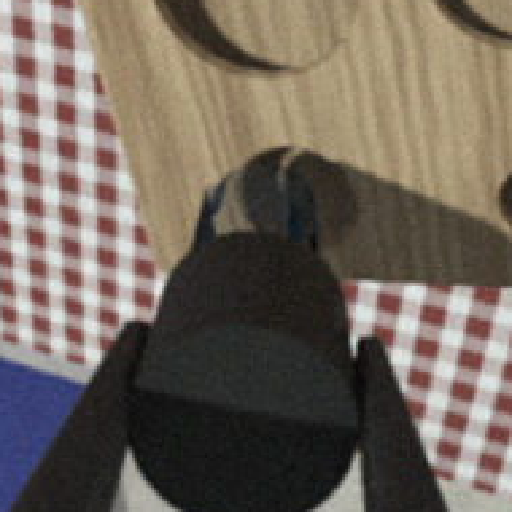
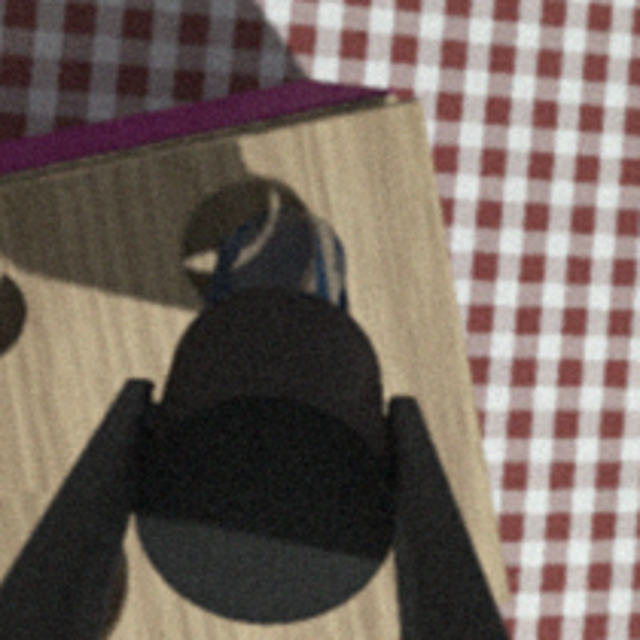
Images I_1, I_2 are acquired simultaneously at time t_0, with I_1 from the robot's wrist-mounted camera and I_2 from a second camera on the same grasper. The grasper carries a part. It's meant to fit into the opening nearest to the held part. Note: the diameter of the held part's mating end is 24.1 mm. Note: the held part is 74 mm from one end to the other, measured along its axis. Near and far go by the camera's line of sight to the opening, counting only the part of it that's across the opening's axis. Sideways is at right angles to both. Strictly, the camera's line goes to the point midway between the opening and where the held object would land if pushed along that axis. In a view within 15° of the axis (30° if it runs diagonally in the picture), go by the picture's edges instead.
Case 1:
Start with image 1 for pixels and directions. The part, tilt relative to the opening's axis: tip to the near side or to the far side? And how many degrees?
Far side, 18 deg
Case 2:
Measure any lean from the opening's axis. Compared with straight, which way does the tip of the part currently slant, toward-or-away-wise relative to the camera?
Away from the camera
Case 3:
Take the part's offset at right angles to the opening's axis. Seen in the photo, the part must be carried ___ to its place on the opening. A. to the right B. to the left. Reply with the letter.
A
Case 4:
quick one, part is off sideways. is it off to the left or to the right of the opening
to the left
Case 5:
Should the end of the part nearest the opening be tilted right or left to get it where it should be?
right
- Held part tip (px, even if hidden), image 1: [263, 211]
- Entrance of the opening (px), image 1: [296, 200]
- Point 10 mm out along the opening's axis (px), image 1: [284, 226]
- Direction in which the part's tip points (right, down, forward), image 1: [0.03, -0.22, 0.98]
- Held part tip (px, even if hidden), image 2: [286, 262]
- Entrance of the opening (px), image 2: [250, 249]
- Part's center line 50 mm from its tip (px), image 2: [273, 405]
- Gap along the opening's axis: 8 mm
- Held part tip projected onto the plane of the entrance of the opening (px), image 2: [277, 254]
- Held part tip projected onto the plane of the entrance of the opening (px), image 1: [273, 191]
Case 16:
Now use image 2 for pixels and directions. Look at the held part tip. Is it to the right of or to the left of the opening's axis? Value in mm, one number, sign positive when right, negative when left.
6
